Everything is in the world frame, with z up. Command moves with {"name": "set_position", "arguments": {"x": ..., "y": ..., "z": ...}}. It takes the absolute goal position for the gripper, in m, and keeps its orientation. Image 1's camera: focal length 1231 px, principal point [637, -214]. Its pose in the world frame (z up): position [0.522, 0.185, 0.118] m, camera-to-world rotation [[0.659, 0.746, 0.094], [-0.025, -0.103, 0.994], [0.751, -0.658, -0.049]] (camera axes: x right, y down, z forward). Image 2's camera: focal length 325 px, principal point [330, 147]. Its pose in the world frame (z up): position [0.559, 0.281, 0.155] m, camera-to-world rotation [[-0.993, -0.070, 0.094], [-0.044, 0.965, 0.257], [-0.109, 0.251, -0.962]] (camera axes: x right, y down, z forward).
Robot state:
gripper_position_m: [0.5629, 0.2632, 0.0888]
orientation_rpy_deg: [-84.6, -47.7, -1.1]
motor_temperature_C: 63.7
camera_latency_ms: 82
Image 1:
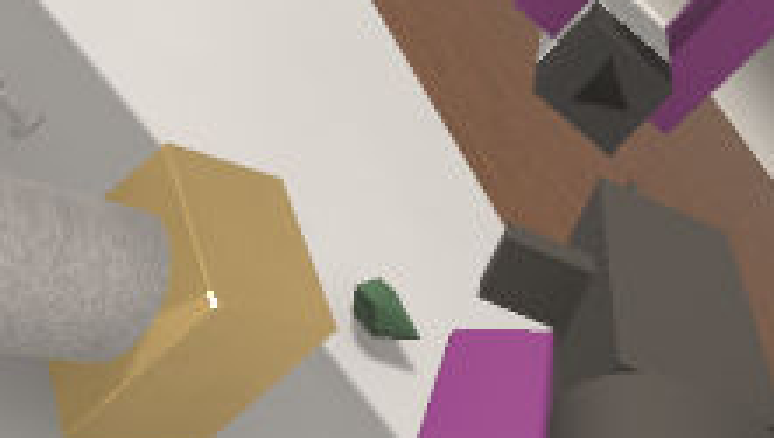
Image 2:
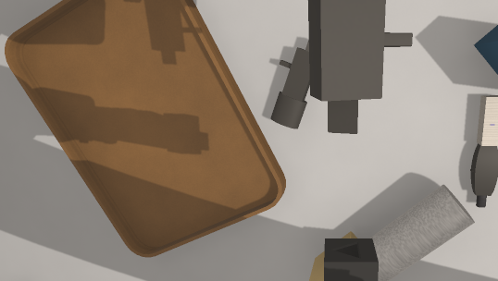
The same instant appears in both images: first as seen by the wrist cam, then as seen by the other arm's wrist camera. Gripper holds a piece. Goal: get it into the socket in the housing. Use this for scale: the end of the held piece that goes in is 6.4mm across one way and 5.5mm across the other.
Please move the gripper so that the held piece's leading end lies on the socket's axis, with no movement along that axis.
{"name": "set_position", "arguments": {"x": 0.5614, "y": 0.2632, "z": 0.0862}}
